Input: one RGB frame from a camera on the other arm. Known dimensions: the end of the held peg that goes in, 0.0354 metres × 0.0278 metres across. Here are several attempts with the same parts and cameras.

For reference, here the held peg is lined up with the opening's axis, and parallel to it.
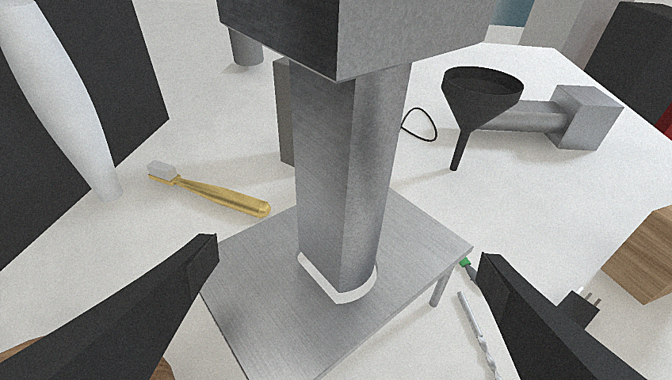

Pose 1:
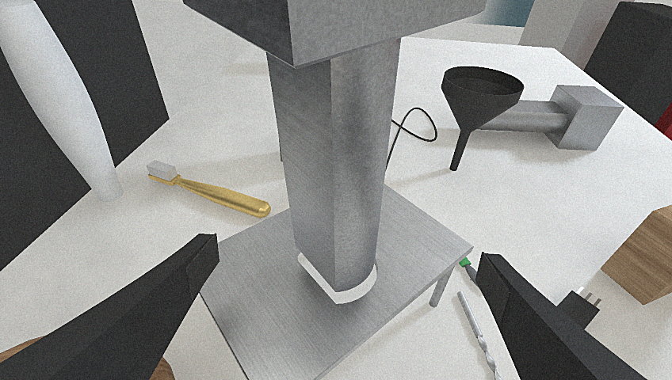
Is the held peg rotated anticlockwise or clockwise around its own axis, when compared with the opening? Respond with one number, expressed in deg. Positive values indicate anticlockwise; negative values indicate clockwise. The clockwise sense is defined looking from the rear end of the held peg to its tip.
-1
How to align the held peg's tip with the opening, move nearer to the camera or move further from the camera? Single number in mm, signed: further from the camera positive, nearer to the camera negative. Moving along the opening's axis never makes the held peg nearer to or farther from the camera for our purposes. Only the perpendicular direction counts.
3.8
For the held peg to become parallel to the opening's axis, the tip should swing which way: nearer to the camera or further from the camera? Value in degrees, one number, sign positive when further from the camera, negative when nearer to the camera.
-3
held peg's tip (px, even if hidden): (333, 256)
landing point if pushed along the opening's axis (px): (332, 271)
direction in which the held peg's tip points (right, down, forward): [0.01, 0.74, 0.68]
